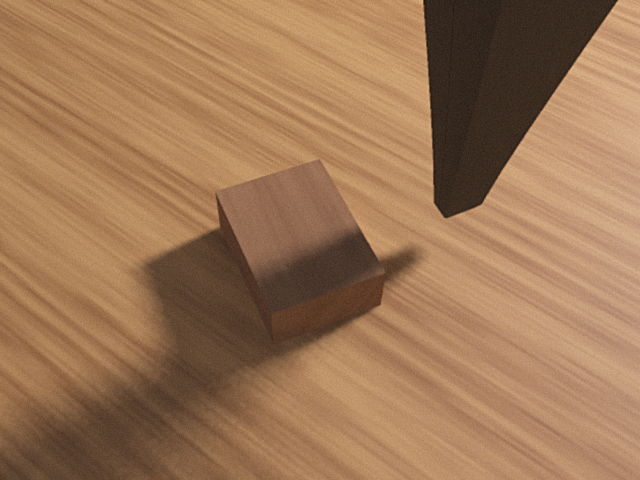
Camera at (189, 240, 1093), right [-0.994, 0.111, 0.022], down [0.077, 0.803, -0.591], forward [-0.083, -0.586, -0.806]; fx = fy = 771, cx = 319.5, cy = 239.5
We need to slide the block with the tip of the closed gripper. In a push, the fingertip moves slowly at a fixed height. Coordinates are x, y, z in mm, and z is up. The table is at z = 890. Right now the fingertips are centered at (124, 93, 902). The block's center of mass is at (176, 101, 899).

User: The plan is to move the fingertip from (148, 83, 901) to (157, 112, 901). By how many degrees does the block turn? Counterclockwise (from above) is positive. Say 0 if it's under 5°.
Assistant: -21
